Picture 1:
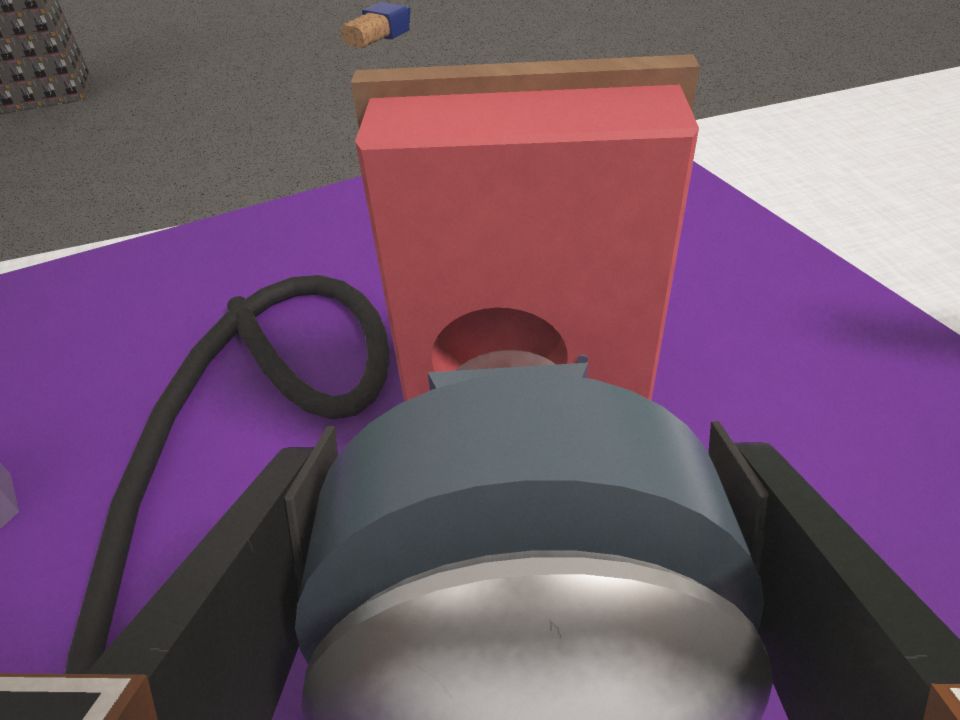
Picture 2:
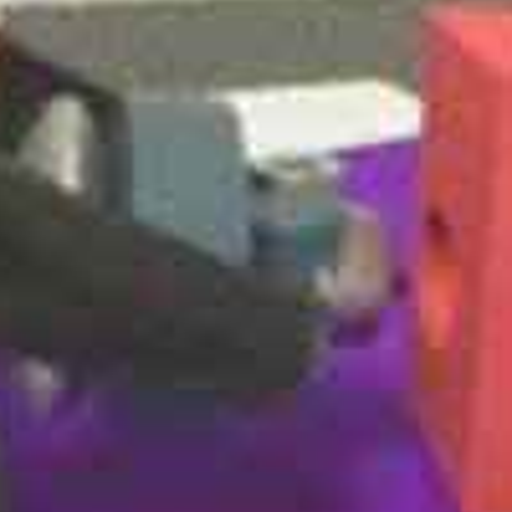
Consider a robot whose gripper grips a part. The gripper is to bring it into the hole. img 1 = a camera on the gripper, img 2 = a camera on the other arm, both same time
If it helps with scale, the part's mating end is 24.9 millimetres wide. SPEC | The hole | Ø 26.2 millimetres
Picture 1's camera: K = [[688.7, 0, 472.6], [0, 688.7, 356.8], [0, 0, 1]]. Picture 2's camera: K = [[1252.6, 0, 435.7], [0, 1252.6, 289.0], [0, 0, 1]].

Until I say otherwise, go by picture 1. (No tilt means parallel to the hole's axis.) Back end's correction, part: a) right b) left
b

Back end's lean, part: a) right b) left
a

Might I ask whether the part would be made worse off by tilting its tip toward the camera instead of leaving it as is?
No

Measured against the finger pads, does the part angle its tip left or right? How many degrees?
4° left

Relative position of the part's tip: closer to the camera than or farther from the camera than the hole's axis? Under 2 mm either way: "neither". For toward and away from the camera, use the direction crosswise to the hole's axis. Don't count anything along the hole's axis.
neither

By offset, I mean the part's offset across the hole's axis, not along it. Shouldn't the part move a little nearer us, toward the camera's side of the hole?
No

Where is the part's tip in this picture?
[506, 402]

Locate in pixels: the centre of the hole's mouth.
[499, 360]

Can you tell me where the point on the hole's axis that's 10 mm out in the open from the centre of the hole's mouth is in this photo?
[498, 398]

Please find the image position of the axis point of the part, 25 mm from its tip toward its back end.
[516, 512]

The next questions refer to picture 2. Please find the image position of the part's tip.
[371, 276]

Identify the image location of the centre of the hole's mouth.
[436, 278]

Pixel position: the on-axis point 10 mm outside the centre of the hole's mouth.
[382, 279]

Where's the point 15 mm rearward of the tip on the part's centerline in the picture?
[289, 272]

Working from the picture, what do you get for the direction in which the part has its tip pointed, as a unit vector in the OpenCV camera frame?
[0.94, 0.04, 0.34]

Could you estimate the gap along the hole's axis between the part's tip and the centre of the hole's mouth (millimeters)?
12.4

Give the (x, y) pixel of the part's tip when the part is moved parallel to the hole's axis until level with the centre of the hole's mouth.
[438, 274]

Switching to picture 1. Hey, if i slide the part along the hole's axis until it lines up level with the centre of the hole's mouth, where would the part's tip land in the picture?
[506, 354]

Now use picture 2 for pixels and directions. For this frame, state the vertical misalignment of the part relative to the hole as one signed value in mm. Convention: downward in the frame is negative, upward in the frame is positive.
+0.7 mm

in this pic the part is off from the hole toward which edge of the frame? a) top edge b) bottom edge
a
